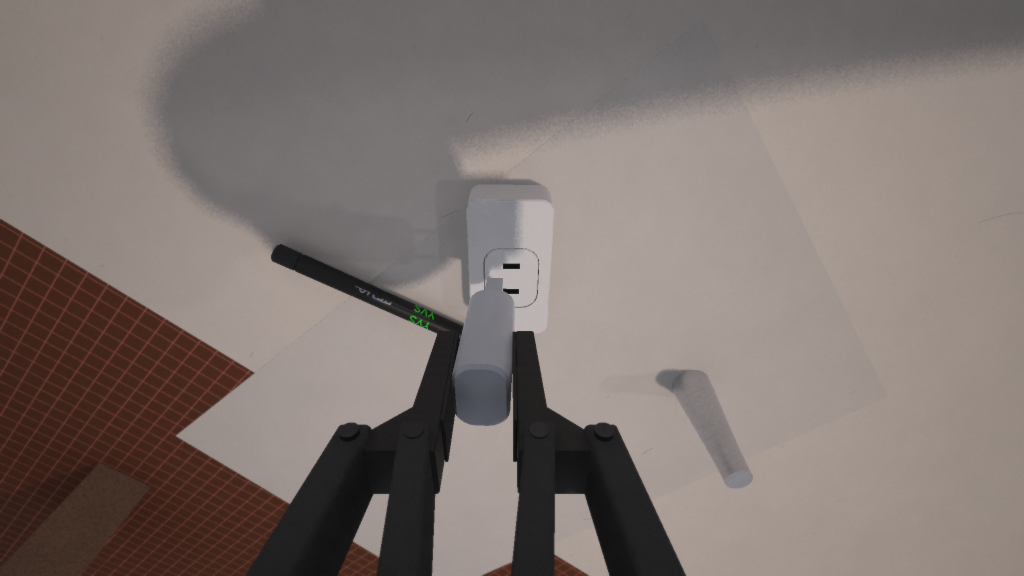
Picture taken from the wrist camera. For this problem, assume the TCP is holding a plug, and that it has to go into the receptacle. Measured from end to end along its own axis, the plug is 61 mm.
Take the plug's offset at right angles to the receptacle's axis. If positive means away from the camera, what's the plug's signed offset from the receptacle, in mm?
-4.3 mm
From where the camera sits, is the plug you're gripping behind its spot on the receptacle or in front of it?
In front
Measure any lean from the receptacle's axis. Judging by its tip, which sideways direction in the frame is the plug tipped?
Right
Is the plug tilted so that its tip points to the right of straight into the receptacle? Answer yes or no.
yes
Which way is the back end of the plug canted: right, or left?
It's canted left.
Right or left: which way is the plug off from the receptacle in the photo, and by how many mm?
Left, 6.5 mm
